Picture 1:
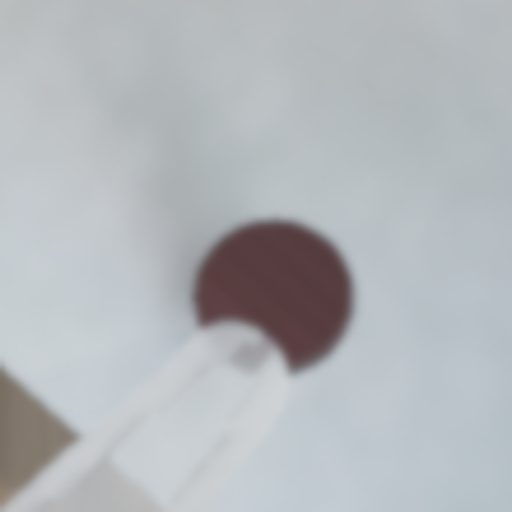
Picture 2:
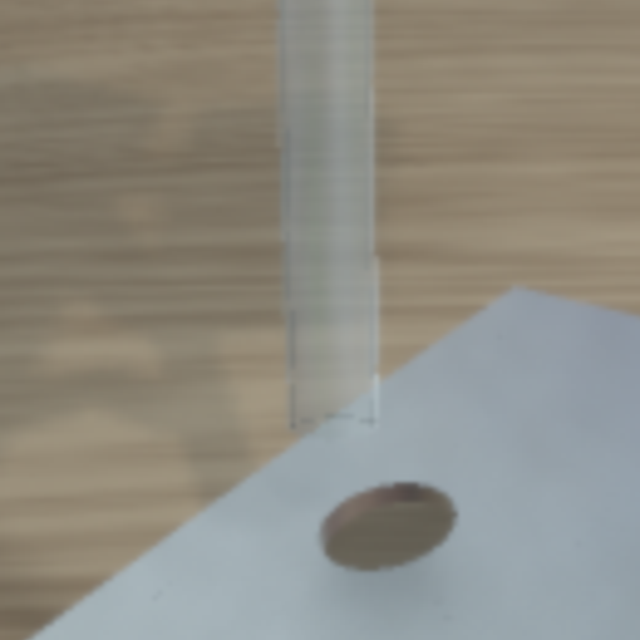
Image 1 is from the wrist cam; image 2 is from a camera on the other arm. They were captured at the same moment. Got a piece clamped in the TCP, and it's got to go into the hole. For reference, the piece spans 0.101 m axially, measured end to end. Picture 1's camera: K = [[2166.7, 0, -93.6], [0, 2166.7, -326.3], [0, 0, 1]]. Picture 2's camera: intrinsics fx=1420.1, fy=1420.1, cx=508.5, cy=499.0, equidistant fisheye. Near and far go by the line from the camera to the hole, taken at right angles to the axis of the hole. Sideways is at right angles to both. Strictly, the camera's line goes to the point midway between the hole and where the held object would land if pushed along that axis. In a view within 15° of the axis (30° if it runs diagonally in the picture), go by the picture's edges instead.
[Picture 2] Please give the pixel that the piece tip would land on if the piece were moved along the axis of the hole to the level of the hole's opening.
[354, 502]
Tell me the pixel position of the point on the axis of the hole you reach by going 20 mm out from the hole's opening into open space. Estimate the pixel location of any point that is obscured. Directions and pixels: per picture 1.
[313, 392]
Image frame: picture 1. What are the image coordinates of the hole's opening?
[274, 298]
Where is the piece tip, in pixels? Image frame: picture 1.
[233, 379]
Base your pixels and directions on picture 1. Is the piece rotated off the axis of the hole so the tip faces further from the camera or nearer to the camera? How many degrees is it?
further, 15°
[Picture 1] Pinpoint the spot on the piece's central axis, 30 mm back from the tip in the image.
[147, 471]
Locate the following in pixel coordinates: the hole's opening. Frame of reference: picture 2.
[386, 525]
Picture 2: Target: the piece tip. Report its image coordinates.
[333, 427]
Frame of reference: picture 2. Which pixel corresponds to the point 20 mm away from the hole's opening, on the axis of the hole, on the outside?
[340, 345]
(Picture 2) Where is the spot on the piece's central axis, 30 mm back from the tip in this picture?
[325, 109]
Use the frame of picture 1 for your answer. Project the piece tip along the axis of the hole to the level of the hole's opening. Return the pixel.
[219, 338]
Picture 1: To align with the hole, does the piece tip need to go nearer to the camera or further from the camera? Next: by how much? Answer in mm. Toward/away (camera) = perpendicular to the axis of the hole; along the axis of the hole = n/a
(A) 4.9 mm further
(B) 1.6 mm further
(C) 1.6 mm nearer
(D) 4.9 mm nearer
C
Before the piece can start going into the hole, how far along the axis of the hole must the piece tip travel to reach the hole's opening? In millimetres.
9.0 mm
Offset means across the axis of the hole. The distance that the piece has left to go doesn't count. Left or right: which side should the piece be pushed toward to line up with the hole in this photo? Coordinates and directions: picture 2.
right
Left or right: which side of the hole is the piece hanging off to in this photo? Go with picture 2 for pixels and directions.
left
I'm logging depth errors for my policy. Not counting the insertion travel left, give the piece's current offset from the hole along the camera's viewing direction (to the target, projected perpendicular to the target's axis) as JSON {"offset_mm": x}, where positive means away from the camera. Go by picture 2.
{"offset_mm": 5.1}
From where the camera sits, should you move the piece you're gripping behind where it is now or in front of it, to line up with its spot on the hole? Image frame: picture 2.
In front
